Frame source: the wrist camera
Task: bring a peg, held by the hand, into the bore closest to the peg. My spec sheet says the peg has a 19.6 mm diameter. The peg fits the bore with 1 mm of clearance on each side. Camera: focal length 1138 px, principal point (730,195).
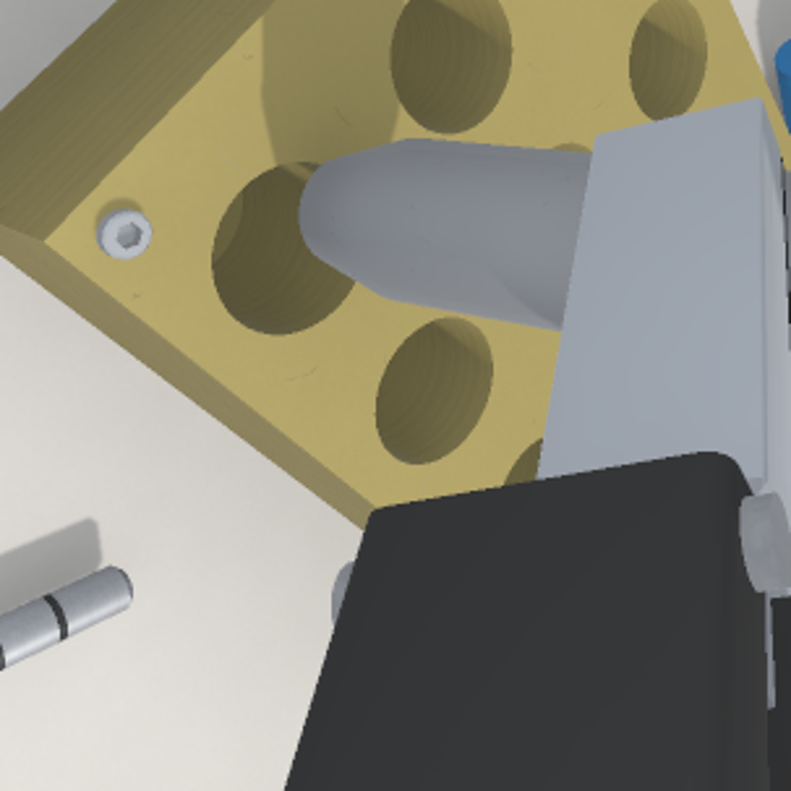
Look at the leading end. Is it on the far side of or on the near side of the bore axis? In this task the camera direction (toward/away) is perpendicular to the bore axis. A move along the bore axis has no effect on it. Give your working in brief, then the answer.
Leading end at (343,210), bore at (294,248)
Gap along the axis ≈ 2.1 mm
Pushed straight in, it lands at (332,207)
Its miss has a component of 22.1 px to the far side
Scale that way ≈ 6.77 px/mm
Offset = 22.1 / 6.77 = 3.3 mm
Answer: far side

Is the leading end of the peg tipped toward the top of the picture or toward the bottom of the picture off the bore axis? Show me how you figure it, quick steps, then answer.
Leading end at (343,210)
30 mm back along its center line: (532,236)
If it were straight, that would be at (516,259)
The difference has a component of 27.2 px toward the top of the picture
At about 9.1 px/mm, that's 27.2 / 9.1 = 3.0 mm
Its back end leans asin(3.0 / 30) = 6° that way, so its leading end points toward the bottom of the picture
Answer: down

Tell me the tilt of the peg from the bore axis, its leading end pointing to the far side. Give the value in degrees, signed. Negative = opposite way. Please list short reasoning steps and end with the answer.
If it were straight, the peg would be seen about 39° from end-on
It's seen about 42° from end-on
Its back end leans 42 - 39 = 3° to the far side, so its leading end points to the near side
Answer: -3
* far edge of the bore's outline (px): (362,267)
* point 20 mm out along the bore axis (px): (402,284)
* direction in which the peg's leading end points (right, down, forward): [-0.87, -0.09, 0.49]
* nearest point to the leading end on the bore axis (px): (305,252)
